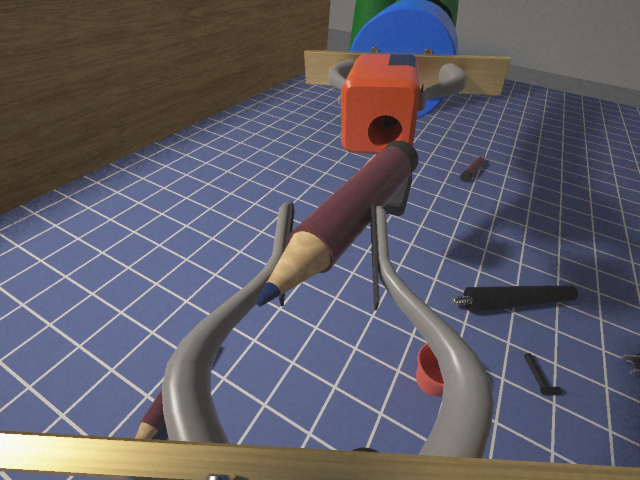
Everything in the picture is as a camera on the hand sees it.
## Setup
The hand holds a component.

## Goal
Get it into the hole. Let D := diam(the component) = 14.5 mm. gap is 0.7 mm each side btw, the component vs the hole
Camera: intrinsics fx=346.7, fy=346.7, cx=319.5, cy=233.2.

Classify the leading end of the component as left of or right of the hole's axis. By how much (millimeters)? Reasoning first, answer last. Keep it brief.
Leading end at (401, 157), hole at (384, 132)
Gap along the axis ≈ 29.1 mm
Pushed straight in, it lands at (402, 128)
Its miss has a component of 17.3 px right
Scale that way ≈ 2.21 px/mm
Offset = 17.3 / 2.21 = 7.8 mm
Answer: 7.8 mm right
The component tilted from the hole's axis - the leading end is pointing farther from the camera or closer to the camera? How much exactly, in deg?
1° farther
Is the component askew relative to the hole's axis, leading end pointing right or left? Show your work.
Leading end at (401, 157)
50 mm back along its center line: (338, 221)
If it were straight, that would be at (397, 237)
The difference has a component of 60.0 px left
At about 3.47 px/mm, that's 60.0 / 3.47 = 17.3 mm
Its tail end leans asin(17.3 / 50) = 20° that way, so its leading end points right
Answer: Right
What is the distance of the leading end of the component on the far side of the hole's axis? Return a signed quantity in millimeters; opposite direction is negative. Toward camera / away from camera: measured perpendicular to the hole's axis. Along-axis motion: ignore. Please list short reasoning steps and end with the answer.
Leading end at (401, 157), hole at (384, 132)
Gap along the axis ≈ 29.1 mm
Pushed straight in, it lands at (402, 128)
Its miss has a component of 4.4 px closer to the camera
Scale that way ≈ 2.11 px/mm
Offset = 4.4 / 2.11 = 2.1 mm
Answer: -2.1
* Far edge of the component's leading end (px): (399, 171)
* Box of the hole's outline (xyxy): [367, 115, 402, 148]
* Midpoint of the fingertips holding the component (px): (332, 207)
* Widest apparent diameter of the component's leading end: 32 px
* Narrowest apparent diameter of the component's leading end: 29 px
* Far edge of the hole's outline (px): (383, 148)
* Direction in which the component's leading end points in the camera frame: [0.53, -0.53, 0.66]
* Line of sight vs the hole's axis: 23°
